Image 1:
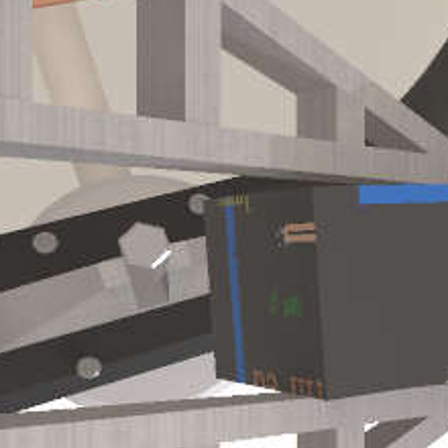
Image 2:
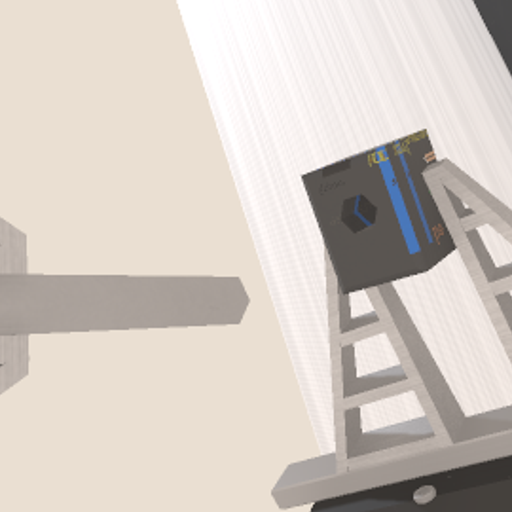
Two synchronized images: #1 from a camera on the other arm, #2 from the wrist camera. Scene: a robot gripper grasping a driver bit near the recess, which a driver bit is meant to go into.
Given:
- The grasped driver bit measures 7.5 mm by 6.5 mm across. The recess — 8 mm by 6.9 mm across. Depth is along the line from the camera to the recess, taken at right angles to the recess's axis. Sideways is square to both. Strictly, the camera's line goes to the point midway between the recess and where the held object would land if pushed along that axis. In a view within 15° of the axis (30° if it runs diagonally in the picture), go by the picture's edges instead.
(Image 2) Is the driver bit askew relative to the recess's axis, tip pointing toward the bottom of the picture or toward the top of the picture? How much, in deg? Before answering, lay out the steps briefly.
Tip at (230, 300)
30 mm back along its center line: (71, 303)
If it were straight, that would be at (108, 370)
The difference has a component of 77.0 px toward the top of the picture
At about 8.69 px/mm, that's 77.0 / 8.69 = 8.9 mm
Its rear end leans asin(8.9 / 30) = 17° that way, so its tip points toward the bottom of the picture
So: down, 17°
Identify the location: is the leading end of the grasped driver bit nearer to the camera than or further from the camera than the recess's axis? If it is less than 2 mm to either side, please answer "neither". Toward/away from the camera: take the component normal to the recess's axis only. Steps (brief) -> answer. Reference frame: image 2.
Image 2: tip at (230, 300), recess at (358, 214)
Image 1: tip at (145, 245), recess at (336, 276)
Let g be the gap along the axis, d the offset away from image 2's camera, and s the offset downward in image 2
s ≈ 2.1 mm
In image 2 it looks 21.1 mm out along the axis: 0.4 g + 0.91 d - 0.01 s = 21.1
In image 1 it looks -4.3 mm across the axis (down is positive): 1.0 d - 0.1 s = -4.3
Solving: g = 62.1 mm, d = -4.1 mm
So: nearer
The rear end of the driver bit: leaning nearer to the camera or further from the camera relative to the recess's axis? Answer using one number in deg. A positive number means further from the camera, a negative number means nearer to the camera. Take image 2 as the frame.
2
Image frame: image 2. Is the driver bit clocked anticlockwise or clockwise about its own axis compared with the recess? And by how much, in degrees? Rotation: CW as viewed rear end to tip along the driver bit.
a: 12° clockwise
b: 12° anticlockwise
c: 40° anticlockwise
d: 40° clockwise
a
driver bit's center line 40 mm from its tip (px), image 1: (145, 264)
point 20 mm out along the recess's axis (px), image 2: (317, 236)
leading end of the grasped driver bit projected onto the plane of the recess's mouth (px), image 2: (381, 214)
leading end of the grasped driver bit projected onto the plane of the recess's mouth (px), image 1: (322, 237)
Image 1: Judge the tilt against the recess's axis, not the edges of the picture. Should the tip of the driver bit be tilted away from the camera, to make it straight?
Yes
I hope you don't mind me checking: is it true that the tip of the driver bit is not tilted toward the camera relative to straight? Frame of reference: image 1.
No
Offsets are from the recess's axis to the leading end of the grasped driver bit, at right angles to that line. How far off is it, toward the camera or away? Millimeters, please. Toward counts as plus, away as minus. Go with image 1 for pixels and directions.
+1.5 mm
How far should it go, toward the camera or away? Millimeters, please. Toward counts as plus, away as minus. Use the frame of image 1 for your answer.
-1.5 mm
